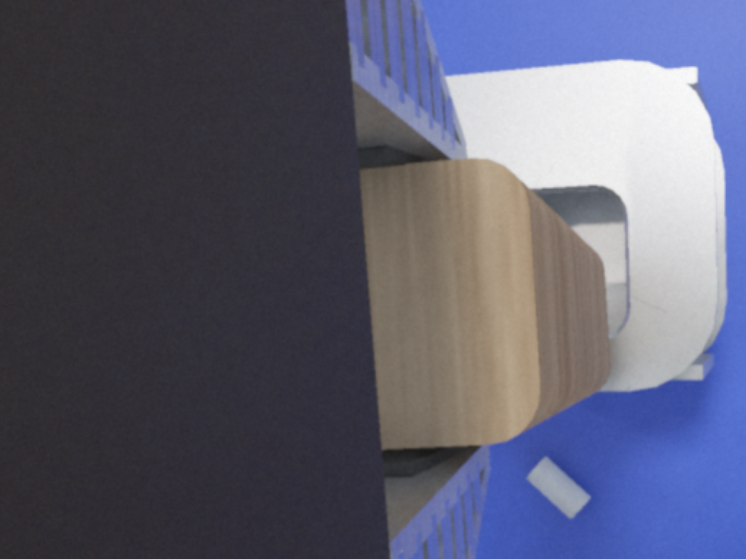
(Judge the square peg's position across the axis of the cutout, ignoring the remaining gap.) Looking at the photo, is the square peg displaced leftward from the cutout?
Yes
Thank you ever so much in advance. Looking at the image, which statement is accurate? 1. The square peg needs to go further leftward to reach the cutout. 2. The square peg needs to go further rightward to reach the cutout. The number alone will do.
2
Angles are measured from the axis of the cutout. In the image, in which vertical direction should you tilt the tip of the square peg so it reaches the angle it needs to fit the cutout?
Up
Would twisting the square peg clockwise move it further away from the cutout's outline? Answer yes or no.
No
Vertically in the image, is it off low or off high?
Low
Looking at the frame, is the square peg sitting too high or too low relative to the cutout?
Too low
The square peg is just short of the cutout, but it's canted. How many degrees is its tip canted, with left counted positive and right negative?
+4°
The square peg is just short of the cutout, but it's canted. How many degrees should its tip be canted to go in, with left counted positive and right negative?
-4°
